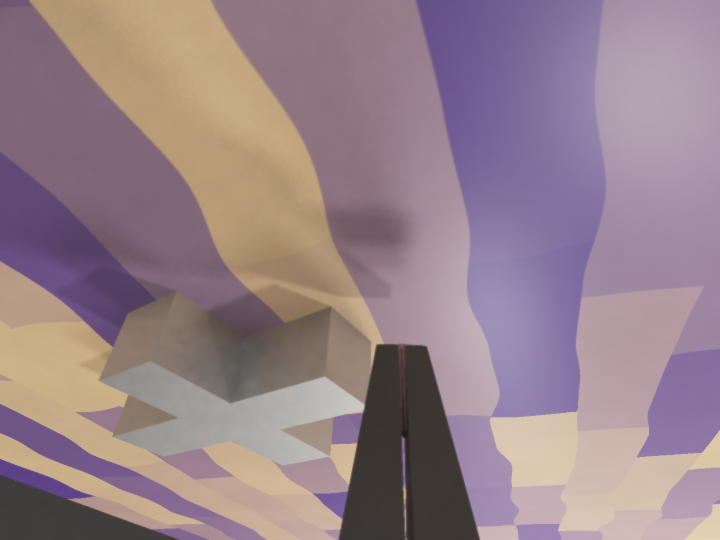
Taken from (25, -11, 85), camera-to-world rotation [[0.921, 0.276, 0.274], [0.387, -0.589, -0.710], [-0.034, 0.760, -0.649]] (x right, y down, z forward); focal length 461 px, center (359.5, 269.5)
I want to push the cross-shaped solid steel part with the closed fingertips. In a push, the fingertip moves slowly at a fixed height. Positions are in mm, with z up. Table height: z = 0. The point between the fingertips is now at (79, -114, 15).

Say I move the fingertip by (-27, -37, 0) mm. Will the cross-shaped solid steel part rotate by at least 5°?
No.

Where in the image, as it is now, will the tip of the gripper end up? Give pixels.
(275, 382)

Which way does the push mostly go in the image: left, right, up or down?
left

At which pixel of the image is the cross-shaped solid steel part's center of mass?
(237, 390)

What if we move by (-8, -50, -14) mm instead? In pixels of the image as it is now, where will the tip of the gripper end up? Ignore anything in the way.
(322, 374)

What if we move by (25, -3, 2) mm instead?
(468, 375)
